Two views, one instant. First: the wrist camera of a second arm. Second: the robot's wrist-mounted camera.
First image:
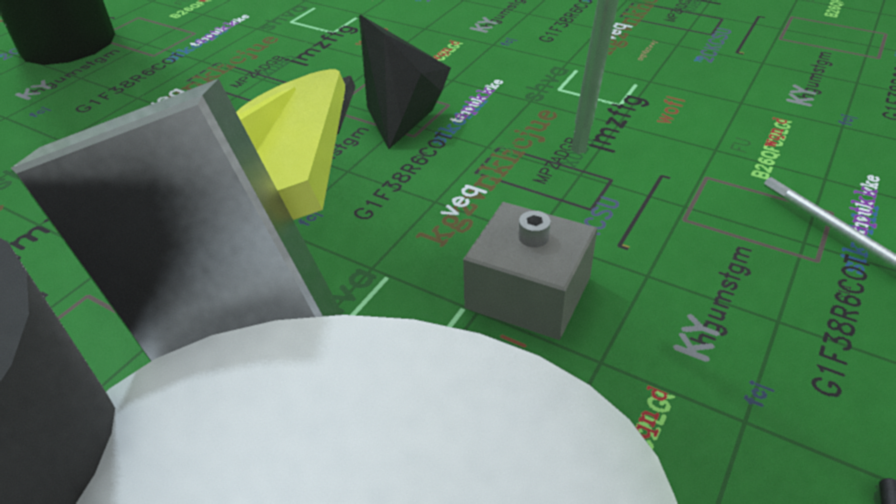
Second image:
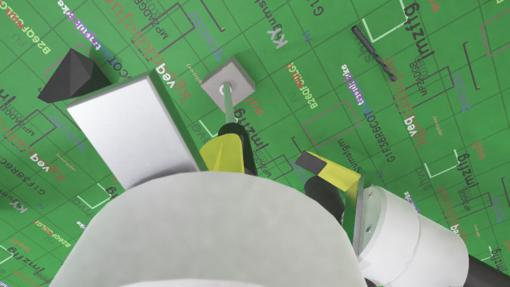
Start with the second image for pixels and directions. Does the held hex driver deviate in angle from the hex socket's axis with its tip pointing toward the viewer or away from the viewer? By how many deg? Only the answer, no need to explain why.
Away, 2°
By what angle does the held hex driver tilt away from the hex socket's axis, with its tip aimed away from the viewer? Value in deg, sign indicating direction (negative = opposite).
2
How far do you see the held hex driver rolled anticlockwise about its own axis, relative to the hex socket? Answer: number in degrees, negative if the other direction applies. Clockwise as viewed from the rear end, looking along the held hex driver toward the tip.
-17
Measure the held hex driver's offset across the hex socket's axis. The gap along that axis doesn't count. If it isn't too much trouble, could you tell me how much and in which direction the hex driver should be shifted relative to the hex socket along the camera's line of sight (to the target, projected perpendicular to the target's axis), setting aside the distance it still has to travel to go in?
12.4 mm away from the camera
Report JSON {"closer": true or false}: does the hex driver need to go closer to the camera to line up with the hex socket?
{"closer": false}
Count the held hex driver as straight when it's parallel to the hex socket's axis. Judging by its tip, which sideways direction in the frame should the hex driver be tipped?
Right
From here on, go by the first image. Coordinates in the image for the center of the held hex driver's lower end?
x=578, y=149
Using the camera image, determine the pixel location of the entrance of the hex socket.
x=534, y=220
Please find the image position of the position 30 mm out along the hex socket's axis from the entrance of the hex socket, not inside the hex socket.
x=539, y=142
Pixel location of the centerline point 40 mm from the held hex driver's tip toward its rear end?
x=602, y=29
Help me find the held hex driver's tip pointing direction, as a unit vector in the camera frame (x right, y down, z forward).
[-0.01, 0.67, 0.74]
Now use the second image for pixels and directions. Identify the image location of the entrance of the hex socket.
x=225, y=89
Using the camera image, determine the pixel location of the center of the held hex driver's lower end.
x=226, y=85
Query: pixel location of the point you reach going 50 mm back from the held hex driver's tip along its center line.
x=229, y=112
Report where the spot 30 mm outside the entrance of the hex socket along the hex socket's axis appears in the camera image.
x=222, y=103
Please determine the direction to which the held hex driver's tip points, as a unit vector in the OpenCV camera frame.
[-0.12, -0.48, 0.87]
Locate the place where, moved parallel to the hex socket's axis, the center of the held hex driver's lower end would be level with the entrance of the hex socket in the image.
x=228, y=75
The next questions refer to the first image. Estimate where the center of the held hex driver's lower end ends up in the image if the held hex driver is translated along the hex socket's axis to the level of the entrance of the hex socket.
x=571, y=214
